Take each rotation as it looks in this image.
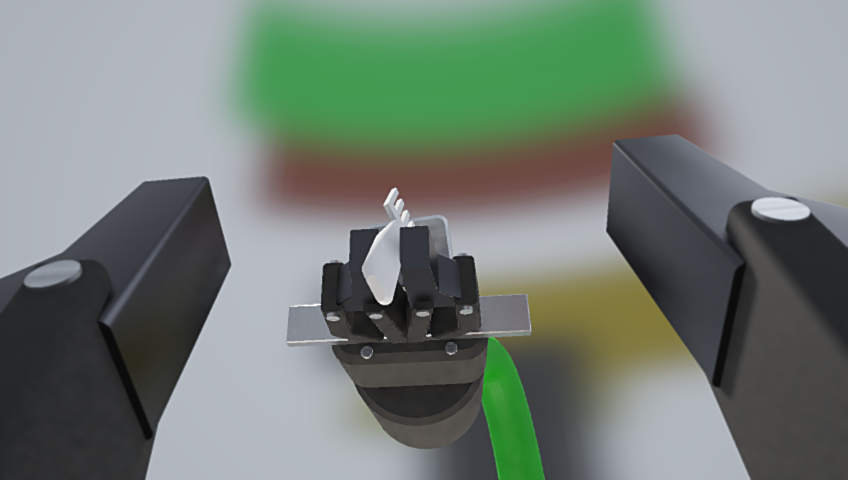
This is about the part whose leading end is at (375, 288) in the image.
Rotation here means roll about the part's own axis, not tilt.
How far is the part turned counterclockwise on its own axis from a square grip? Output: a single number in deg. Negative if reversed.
23
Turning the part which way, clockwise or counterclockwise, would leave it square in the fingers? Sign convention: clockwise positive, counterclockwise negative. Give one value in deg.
23
